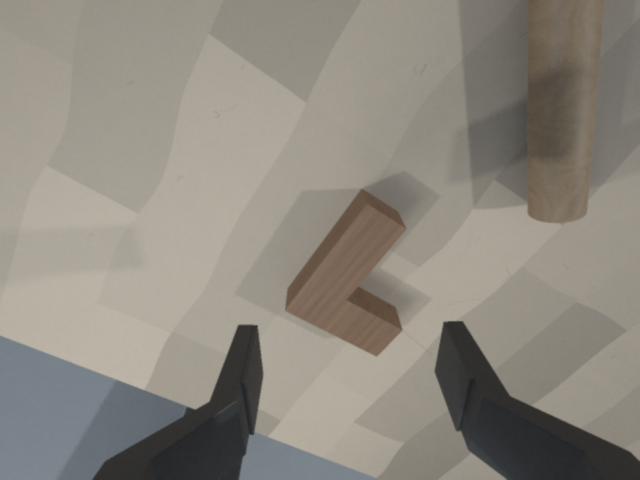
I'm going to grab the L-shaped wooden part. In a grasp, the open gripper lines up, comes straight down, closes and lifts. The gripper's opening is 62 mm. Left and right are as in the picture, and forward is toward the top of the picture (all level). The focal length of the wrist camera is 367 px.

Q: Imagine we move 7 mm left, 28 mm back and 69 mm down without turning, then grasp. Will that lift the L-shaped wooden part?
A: No

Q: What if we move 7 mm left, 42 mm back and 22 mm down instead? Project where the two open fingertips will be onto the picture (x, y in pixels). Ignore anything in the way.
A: [258, 384] and [394, 381]

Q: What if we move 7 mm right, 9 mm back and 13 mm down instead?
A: [283, 341] and [441, 339]

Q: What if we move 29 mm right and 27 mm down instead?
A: [340, 302] and [490, 299]
